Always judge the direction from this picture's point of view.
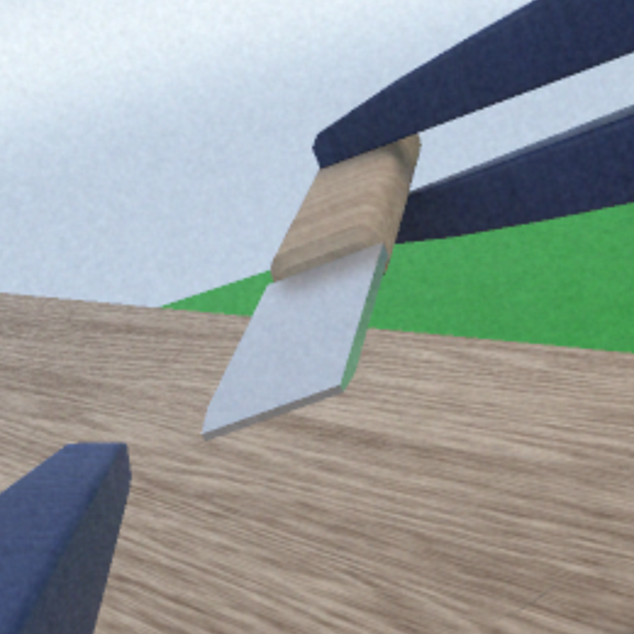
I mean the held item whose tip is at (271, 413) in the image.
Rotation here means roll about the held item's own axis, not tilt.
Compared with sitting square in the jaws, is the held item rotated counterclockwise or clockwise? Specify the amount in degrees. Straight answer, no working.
0 deg
